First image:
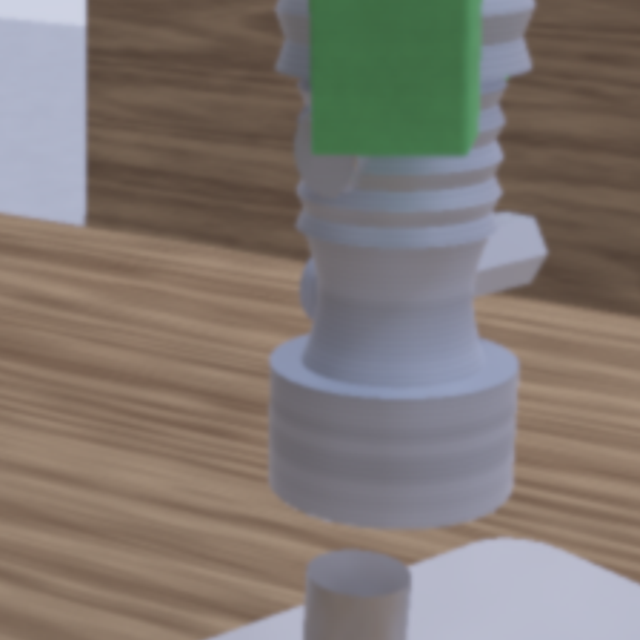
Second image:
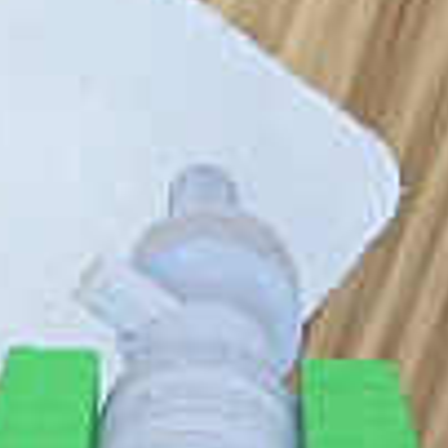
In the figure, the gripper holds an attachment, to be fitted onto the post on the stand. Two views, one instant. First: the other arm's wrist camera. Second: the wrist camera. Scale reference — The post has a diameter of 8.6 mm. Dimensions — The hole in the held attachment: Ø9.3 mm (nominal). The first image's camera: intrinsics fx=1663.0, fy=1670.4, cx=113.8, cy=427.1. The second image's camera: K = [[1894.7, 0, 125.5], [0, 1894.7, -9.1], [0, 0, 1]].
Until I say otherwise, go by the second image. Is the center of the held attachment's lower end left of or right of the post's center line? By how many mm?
Right, 1.1 mm
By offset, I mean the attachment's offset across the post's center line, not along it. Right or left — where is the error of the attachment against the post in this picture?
Right
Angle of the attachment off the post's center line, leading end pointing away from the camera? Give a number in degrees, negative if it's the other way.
-3
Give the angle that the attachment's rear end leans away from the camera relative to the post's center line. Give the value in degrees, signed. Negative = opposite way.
3
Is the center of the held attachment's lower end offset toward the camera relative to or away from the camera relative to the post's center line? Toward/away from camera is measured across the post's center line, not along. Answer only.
Toward
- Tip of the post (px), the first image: (359, 572)
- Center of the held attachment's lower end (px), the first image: (388, 484)
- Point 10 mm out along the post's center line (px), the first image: (367, 459)
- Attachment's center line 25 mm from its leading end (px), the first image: (398, 170)
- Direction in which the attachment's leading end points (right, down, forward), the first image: [0.03, 0.94, 0.33]
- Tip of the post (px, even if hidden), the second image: (200, 274)
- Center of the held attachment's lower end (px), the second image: (210, 285)
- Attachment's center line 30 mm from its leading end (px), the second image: (201, 420)
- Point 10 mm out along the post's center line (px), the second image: (199, 308)
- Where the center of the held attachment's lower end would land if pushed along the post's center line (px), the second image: (211, 257)
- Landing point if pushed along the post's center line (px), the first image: (381, 581)
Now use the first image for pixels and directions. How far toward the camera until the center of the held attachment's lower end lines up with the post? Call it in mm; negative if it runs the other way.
-1.4
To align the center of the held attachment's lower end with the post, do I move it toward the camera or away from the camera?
Away
